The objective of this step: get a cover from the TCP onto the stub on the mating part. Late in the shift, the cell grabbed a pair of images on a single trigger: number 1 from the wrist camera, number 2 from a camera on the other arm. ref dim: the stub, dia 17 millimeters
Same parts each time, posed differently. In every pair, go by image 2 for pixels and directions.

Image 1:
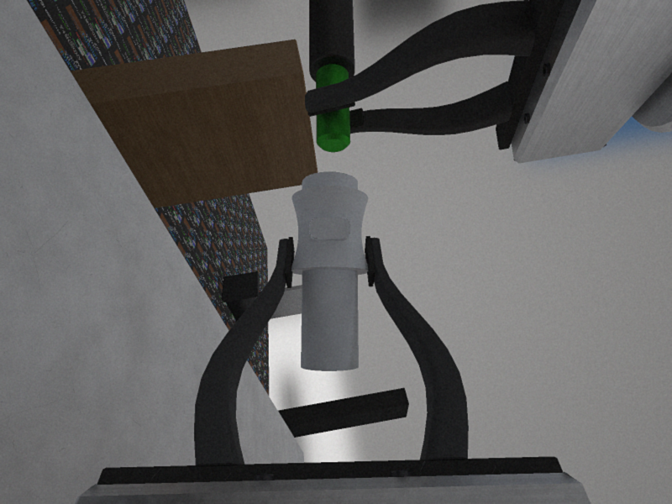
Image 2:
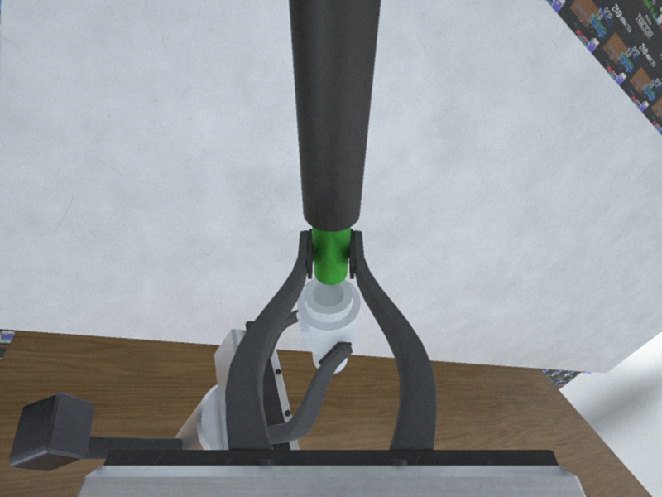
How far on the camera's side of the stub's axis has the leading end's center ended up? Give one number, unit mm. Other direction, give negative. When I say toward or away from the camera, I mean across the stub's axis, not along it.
-1.8
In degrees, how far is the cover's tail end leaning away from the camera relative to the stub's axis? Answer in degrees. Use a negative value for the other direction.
1
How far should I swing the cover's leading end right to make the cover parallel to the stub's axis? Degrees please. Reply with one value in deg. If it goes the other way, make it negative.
1
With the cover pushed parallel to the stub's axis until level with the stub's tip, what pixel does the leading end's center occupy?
[328, 271]
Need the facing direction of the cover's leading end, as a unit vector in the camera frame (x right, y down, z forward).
[-0.01, -0.65, -0.76]
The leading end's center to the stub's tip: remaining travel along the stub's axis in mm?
19.6 mm

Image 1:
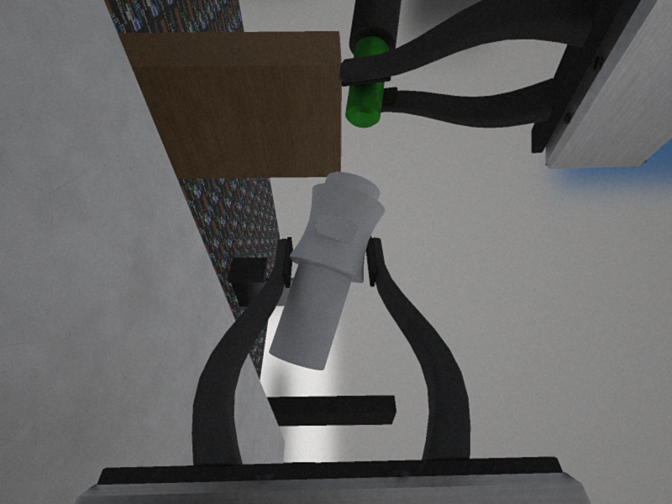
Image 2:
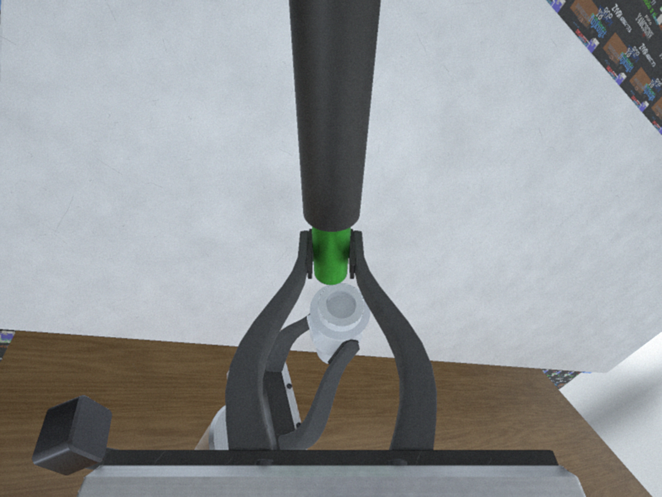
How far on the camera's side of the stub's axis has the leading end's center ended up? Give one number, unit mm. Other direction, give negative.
-2.3
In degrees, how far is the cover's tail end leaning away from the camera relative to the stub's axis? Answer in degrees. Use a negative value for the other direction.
9
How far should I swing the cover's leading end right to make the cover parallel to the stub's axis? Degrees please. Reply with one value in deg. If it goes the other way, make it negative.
-3
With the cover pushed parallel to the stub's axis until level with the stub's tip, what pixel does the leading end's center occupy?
[343, 270]
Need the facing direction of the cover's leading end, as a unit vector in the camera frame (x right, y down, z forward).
[0.06, -0.54, -0.84]
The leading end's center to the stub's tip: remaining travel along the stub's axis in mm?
30.9 mm

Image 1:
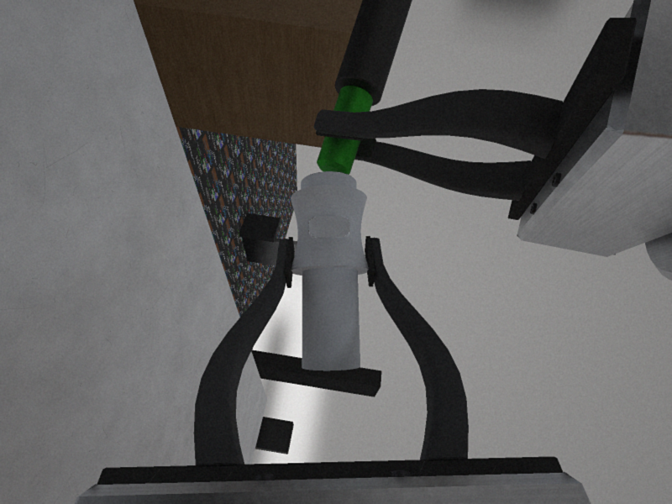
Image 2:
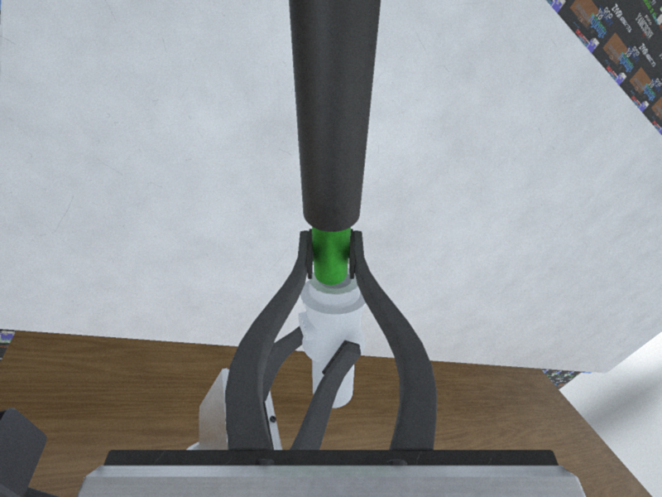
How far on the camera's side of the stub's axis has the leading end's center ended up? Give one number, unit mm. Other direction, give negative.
-0.9
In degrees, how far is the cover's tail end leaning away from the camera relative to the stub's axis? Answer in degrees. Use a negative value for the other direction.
-19
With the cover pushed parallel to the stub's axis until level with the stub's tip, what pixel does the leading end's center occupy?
[334, 272]
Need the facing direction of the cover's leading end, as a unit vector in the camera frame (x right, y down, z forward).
[0.01, -0.88, -0.48]
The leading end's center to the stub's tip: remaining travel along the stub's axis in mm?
5.3 mm

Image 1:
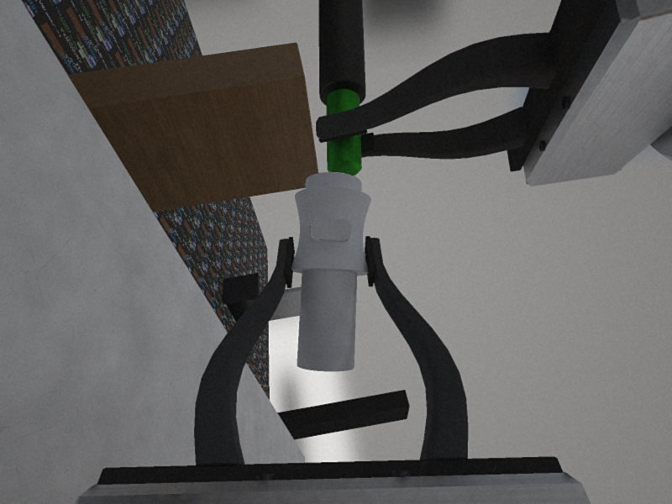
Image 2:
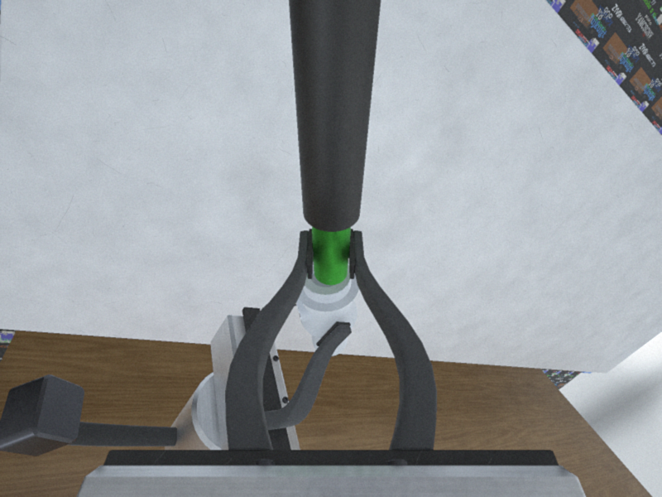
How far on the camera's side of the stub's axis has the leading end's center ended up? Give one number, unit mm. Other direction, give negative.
-4.9
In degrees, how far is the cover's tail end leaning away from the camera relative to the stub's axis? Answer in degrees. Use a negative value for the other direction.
4
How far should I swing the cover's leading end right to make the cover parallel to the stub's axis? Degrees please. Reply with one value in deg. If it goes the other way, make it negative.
2
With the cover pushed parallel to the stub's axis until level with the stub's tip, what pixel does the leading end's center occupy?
[326, 266]
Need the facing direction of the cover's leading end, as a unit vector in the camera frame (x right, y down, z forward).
[-0.02, -0.61, -0.79]
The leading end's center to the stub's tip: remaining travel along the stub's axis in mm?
5.5 mm

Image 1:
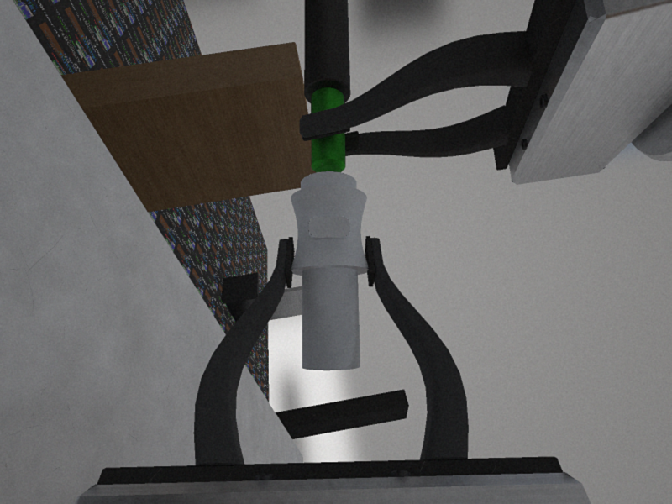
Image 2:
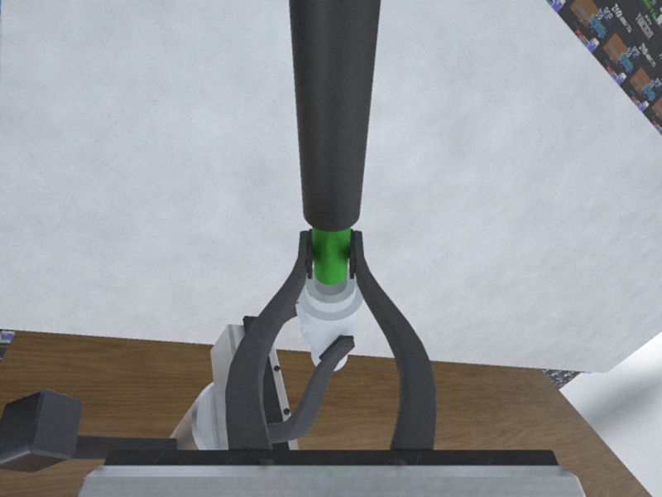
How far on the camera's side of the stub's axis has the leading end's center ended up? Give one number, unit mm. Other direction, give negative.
0.0
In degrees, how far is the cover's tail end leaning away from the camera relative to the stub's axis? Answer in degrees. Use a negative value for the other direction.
0
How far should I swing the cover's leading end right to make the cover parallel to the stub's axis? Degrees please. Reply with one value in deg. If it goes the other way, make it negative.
0
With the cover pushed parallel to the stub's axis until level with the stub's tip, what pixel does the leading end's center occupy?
[330, 274]
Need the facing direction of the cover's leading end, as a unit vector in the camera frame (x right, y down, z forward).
[0.01, -0.67, -0.74]
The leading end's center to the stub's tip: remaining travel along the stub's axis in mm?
6.6 mm
